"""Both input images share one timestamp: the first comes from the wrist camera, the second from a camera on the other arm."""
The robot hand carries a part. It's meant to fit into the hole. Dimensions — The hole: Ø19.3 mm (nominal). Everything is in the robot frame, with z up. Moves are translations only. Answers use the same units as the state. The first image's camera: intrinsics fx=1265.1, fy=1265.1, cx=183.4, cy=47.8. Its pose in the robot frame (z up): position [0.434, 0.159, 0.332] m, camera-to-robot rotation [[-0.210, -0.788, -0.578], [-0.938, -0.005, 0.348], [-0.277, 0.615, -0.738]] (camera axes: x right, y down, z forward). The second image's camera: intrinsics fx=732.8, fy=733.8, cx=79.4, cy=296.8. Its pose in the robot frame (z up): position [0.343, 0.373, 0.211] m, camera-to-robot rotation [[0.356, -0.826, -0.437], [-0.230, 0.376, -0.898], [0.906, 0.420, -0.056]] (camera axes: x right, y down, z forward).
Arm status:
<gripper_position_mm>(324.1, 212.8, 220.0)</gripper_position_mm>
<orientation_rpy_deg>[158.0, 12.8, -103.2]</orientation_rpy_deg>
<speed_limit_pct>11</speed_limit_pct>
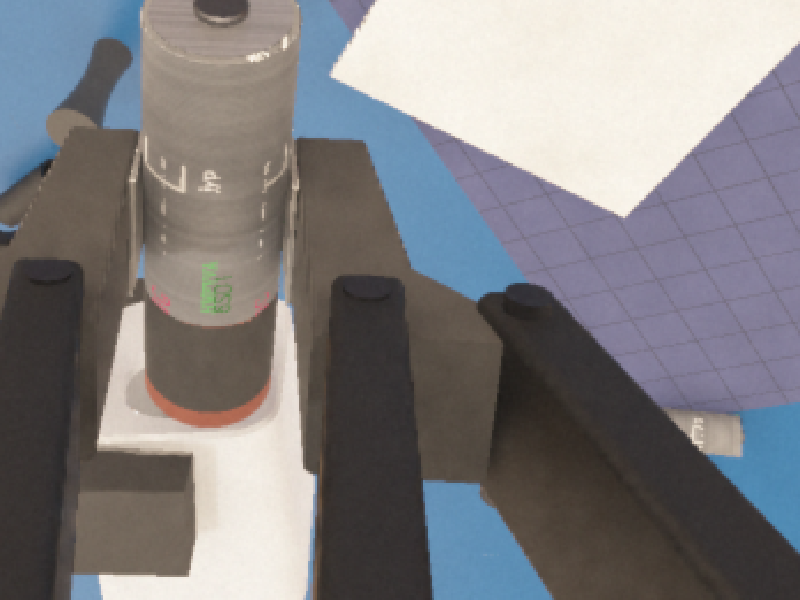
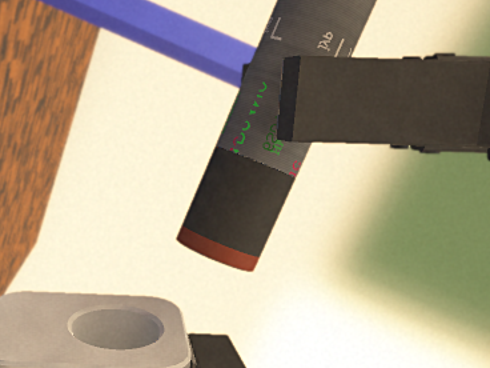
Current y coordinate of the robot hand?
212.8 mm

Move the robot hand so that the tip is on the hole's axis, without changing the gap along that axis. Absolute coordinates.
(317.5, 225.4, 202.5)
